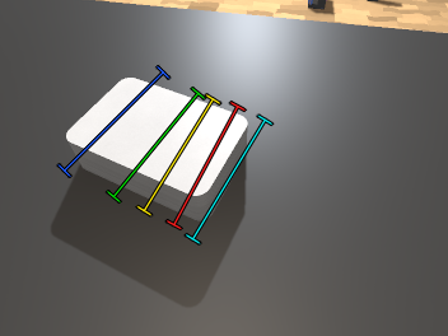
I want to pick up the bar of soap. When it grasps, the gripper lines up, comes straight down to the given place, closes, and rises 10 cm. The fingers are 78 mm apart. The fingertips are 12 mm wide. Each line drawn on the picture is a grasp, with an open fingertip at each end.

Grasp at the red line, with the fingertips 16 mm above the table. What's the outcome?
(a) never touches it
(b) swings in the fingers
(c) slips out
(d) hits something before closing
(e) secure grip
e
